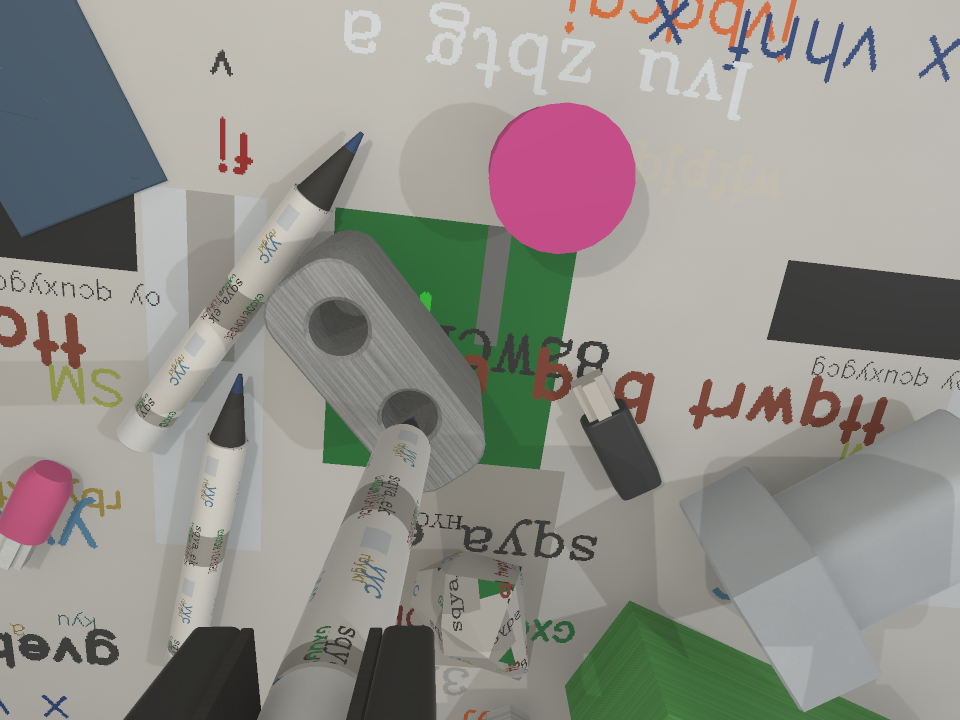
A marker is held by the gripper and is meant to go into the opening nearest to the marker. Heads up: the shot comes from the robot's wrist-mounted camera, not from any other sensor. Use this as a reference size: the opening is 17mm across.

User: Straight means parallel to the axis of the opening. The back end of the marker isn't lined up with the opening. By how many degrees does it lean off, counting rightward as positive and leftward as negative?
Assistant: -3.3°
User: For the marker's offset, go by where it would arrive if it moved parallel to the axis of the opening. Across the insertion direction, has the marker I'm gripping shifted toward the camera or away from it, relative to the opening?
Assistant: It has shifted toward the camera.
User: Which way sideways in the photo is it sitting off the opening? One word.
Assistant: right
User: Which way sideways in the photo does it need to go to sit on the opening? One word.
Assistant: left
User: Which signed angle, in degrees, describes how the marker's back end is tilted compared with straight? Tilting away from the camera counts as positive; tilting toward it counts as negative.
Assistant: -6.9°
